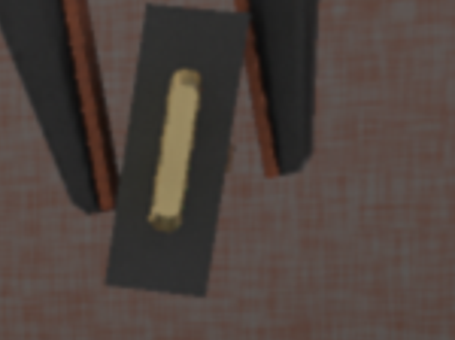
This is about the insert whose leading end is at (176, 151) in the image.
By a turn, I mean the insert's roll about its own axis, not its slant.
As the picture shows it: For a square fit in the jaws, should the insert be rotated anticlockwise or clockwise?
anticlockwise
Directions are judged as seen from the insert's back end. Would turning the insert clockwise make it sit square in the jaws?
yes
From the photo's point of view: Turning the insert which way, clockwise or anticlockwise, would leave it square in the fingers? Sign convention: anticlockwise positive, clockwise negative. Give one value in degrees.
19
